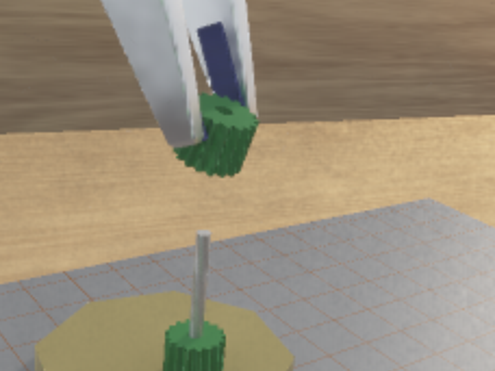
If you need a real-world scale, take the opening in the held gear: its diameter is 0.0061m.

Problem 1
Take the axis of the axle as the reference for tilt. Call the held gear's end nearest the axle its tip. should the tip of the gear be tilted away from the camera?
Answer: no

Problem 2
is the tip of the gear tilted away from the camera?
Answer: yes

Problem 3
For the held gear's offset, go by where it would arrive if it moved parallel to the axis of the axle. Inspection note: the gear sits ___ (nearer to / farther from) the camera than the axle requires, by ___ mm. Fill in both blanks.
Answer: Nearer to, 19.9 mm

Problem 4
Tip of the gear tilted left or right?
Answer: Left
